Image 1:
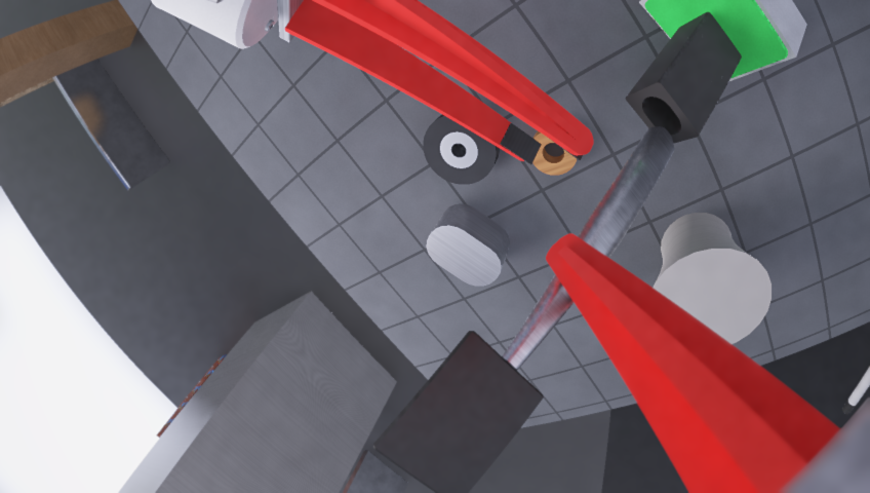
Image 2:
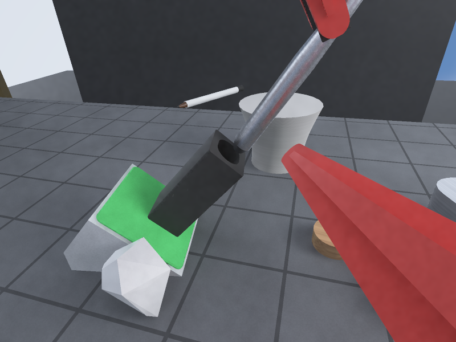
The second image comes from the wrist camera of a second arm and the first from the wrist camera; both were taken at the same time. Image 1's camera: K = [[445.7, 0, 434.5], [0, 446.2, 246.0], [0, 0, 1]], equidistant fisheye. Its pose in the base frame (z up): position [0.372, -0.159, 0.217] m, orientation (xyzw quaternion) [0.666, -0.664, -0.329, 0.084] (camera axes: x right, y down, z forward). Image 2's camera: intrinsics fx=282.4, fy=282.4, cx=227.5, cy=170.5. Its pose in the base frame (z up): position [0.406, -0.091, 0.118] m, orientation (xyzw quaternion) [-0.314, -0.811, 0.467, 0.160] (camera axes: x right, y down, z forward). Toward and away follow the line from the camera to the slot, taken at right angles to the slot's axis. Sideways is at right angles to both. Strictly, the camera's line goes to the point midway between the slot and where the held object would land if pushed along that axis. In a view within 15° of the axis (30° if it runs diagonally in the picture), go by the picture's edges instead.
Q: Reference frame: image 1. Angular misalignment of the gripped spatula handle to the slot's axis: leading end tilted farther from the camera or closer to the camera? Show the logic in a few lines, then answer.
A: If it were straight, the gripped spatula handle would be seen about 51° from end-on
It's seen about 44° from end-on
Its rear end leans 51 - 44 = 7° closer to the camera, so its leading end points farther from the camera
Answer: farther

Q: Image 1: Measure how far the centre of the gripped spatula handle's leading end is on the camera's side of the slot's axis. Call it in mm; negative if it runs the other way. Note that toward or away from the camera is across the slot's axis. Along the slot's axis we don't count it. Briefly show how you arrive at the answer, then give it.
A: Image 1: leading end at (664, 135), slot at (661, 116)
Image 2: leading end at (237, 148), slot at (228, 151)
Let g be the gap along the axis, d the offset away from image 1's camera, and s the offset to the right in image 1
s ≈ 4.7 mm
In image 1 it looks 5.3 mm out along the axis: 0.75 g + 0.66 d - 0.01 s = 5.3
In image 2 it looks 2.3 mm across the axis (right is positive): 0.77 d - 0.64 s = 2.3
Solving: g = 1.1 mm, d = 6.9 mm
Answer: -6.9

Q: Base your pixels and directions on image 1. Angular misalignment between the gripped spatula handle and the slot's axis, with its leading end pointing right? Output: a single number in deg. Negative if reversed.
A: -2
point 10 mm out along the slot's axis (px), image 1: (649, 133)
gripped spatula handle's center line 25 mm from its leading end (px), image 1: (638, 177)
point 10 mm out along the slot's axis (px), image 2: (242, 137)
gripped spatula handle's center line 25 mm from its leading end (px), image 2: (267, 110)
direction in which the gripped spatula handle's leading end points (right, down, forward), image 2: [-0.53, 0.68, 0.50]
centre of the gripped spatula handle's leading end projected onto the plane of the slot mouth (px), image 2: (236, 150)
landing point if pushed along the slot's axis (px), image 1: (665, 133)
